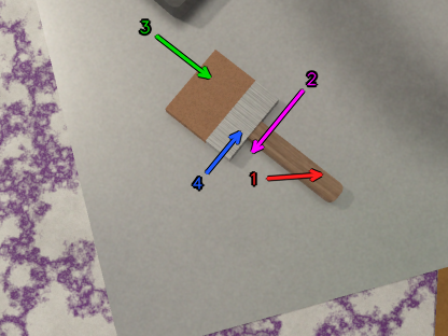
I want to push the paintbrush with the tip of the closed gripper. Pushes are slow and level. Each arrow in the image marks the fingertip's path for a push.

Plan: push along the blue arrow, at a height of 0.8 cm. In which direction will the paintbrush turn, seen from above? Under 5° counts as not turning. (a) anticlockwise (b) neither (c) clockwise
b
